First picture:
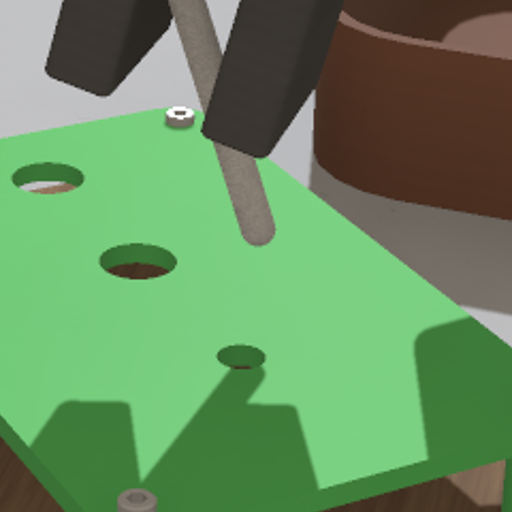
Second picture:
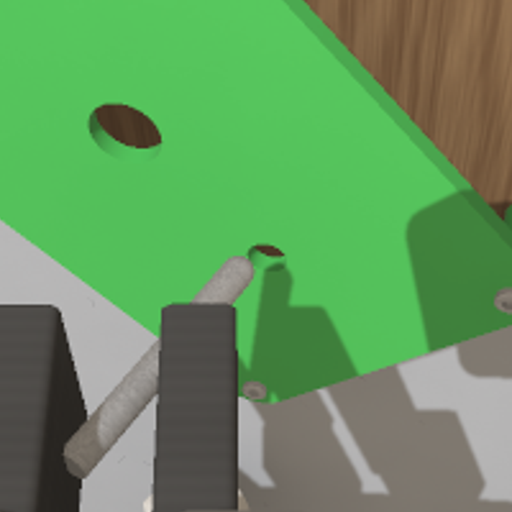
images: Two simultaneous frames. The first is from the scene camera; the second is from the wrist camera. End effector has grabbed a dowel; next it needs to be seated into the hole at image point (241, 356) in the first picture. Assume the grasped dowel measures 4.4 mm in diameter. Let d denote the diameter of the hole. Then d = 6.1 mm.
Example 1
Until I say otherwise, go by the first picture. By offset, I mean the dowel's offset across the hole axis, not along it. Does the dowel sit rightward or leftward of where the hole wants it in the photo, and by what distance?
Rightward, 2.2 mm
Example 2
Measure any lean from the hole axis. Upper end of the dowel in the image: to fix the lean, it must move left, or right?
right
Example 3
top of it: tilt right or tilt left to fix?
right
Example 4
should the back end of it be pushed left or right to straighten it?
right
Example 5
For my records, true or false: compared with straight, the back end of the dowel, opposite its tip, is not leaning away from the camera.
False
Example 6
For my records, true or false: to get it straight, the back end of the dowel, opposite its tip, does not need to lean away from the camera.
True
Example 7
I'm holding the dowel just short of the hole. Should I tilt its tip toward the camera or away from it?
Away from the camera.
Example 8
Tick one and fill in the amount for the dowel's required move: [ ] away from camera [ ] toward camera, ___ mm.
Toward camera, 10.7 mm
